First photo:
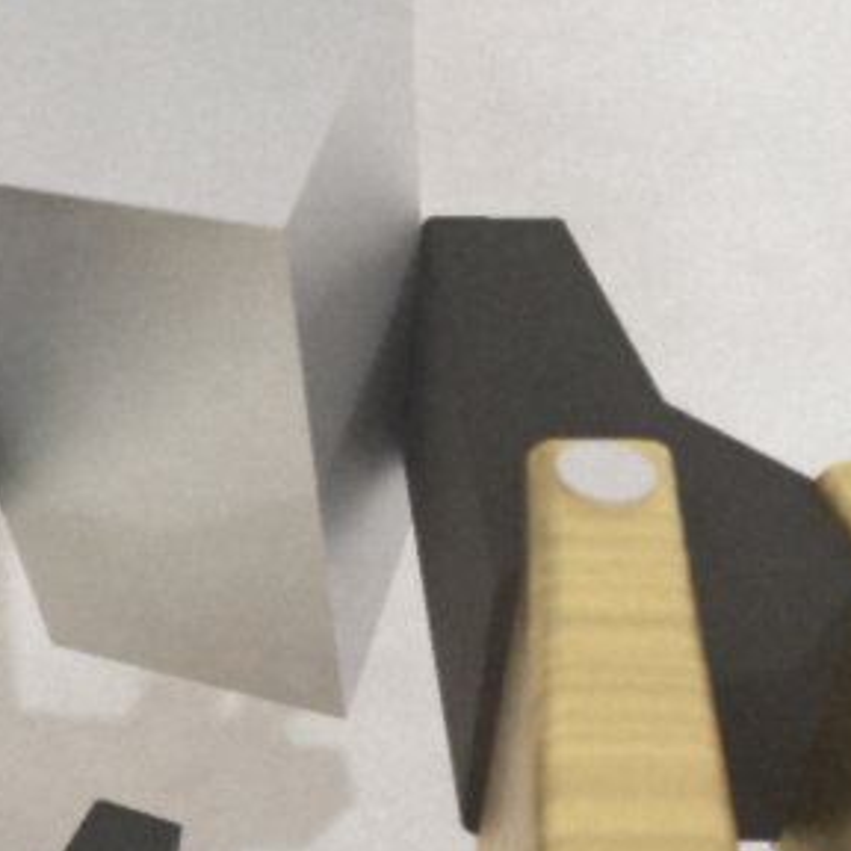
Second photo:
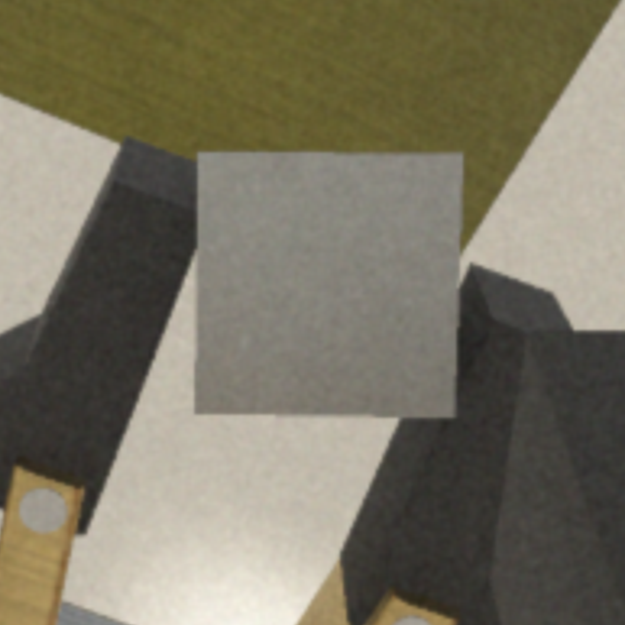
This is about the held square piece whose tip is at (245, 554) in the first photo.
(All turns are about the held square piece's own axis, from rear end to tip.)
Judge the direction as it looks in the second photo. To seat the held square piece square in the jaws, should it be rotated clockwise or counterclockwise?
clockwise

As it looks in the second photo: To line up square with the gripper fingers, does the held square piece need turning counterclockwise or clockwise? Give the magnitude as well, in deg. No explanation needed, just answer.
19 deg clockwise

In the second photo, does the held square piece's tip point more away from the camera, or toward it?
toward

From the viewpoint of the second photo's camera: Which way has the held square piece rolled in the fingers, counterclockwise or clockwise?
counterclockwise
